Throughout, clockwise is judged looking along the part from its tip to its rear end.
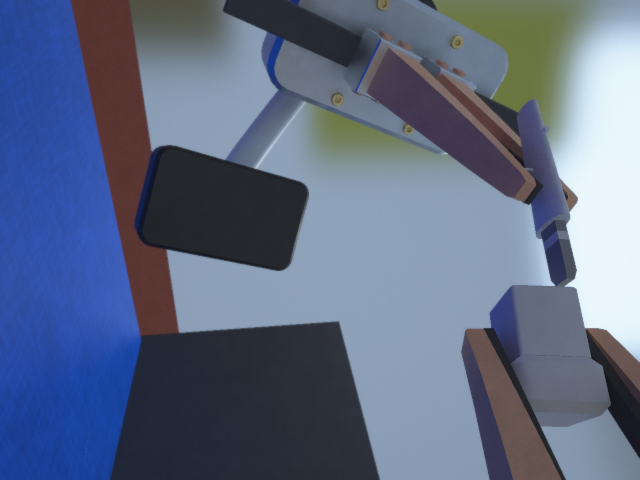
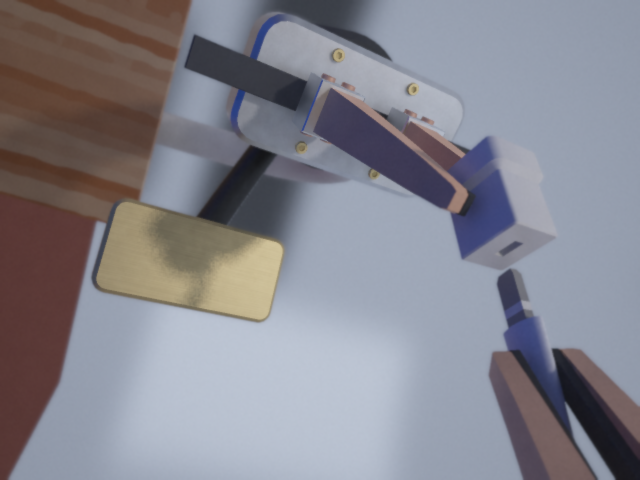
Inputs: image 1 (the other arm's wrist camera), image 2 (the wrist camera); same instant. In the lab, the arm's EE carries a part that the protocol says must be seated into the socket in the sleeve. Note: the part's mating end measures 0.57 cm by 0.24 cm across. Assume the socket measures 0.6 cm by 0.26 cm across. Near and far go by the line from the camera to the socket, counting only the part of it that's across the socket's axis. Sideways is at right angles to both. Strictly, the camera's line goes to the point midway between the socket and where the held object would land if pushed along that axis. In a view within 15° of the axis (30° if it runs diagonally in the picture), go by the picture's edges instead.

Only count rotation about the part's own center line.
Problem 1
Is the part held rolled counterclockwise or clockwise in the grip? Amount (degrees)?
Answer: Counterclockwise, 21°
